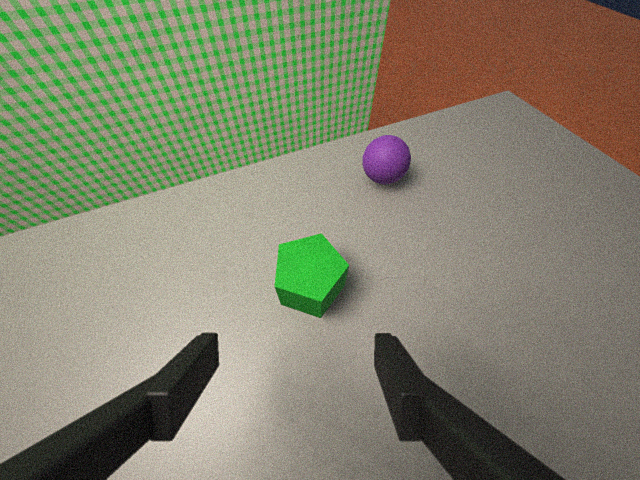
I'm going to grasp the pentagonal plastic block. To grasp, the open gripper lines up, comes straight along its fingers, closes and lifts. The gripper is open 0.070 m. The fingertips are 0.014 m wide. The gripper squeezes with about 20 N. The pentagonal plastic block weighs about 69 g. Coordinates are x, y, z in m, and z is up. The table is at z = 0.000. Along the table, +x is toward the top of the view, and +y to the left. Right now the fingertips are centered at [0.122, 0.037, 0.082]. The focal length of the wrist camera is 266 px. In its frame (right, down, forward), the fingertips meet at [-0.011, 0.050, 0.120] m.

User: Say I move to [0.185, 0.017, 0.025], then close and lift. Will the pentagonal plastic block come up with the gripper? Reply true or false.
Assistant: false

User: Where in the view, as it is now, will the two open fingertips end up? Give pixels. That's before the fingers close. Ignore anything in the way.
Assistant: [285, 276] and [378, 276]

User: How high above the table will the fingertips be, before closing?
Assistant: 0.025 m

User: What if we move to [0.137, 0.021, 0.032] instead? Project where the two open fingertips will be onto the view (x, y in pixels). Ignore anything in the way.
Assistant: [274, 340] and [383, 340]

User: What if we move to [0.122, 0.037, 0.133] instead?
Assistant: [163, 315] and [405, 316]

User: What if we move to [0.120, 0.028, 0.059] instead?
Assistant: [249, 362] and [383, 363]

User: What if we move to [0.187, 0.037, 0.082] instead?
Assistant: [241, 231] and [361, 231]
